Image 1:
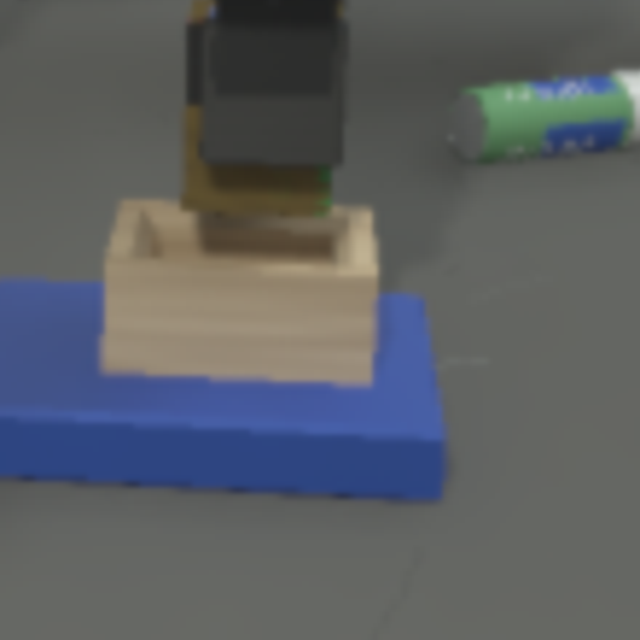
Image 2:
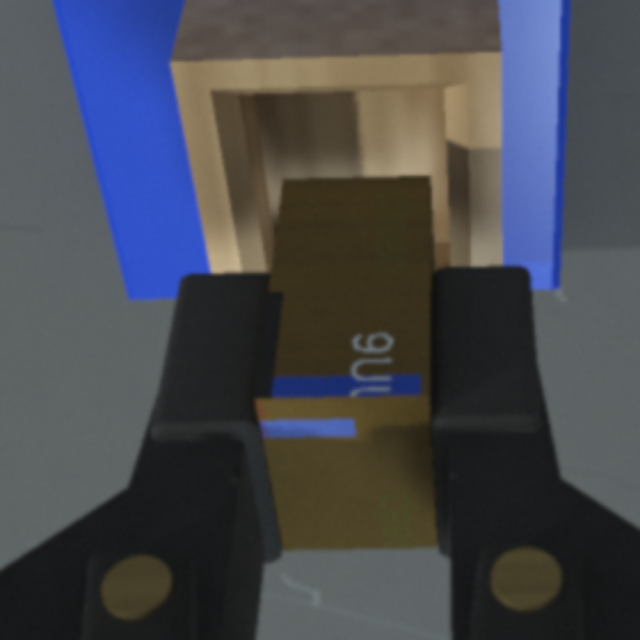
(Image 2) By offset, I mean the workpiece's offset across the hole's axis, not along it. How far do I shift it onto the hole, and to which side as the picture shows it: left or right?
1 mm to the left

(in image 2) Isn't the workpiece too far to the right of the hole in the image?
Yes

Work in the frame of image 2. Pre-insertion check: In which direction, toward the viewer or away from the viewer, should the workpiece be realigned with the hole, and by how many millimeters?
Toward the viewer, 1 mm

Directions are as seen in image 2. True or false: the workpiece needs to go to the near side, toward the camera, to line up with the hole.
True
